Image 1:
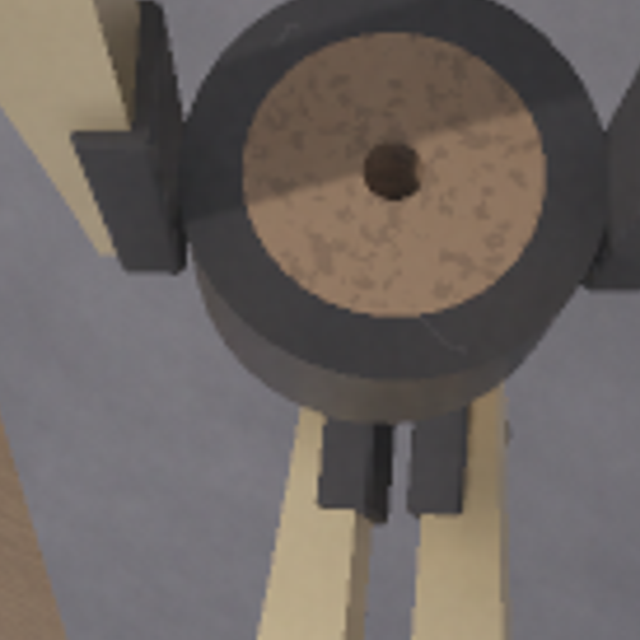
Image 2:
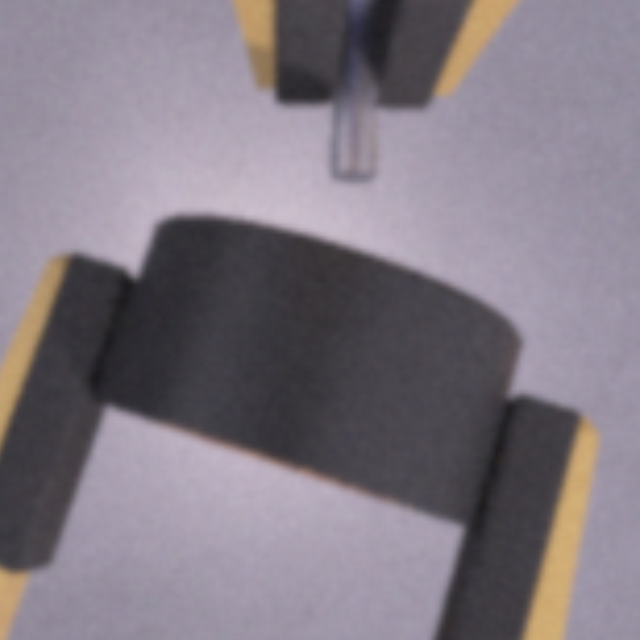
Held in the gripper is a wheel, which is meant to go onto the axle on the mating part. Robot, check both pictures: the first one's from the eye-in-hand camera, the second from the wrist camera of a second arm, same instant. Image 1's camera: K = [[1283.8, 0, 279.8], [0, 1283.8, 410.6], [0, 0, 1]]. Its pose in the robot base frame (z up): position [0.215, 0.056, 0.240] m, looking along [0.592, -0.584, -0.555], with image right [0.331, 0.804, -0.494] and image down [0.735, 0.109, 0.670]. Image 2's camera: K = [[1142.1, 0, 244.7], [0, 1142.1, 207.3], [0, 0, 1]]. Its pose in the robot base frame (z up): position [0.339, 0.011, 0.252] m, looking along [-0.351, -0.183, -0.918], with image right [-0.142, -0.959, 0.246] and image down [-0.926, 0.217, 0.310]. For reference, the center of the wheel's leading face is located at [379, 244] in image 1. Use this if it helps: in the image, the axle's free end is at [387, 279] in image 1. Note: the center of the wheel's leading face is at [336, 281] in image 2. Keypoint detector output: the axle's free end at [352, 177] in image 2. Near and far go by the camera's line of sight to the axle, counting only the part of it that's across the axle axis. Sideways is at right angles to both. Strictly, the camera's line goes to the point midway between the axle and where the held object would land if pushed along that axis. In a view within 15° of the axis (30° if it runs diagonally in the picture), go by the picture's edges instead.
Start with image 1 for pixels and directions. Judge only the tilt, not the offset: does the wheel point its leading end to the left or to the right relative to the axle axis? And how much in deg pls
Left, 13.1°
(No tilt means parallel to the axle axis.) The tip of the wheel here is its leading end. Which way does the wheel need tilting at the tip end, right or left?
Right
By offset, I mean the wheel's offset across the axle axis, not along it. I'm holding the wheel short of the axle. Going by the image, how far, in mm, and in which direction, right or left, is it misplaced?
1.2 mm, right
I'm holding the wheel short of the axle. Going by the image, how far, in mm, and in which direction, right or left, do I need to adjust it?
1.2 mm, left
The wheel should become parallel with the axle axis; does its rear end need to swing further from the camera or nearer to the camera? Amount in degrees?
Further, 8.4°
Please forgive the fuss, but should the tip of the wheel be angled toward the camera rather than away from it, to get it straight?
Yes
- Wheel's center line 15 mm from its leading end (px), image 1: [389, 191]
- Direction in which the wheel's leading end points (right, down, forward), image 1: [0.01, 0.21, 0.98]
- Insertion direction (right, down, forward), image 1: [0.28, 0.22, 0.93]
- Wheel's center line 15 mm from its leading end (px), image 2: [293, 417]
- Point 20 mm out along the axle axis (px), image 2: [347, 362]
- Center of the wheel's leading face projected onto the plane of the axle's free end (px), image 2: [339, 177]
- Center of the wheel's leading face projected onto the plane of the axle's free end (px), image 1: [399, 278]
